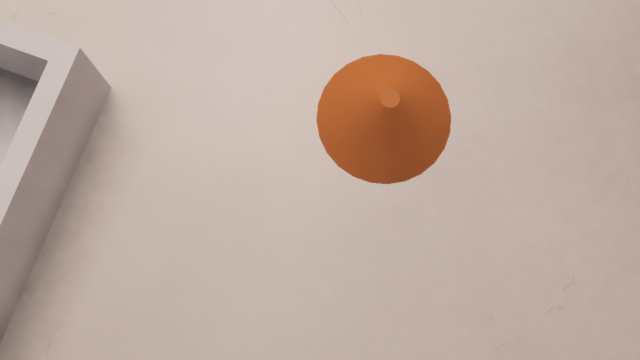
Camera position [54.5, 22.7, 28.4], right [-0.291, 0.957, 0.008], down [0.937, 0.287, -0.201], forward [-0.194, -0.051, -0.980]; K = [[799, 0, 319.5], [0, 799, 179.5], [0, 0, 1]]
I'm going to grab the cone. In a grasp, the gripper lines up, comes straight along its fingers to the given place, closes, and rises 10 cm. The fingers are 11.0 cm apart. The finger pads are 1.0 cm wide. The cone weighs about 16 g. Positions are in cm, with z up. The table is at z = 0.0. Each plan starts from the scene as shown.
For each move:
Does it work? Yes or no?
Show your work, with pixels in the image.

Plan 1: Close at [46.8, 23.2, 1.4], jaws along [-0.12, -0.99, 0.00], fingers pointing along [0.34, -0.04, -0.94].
Open fingertips: [247, 72] and [537, 195]
Their height above the table: 1.4 cm
Way in: clear.
The fingers overlap it by 1.3 cm from their tips.
They meet a corner or a slope.
That's too steep for friction to hold.
Answer: No

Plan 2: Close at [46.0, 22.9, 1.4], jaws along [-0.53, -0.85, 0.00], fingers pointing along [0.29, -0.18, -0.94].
Open fingertips: [288, 0] and [497, 227]
Their height above the table: 1.4 cm
Way in: clear.
The fingers overlap it by 1.1 cm from their tips.
They meet a corner or a slope.
That's too steep for friction to hold.
Answer: No
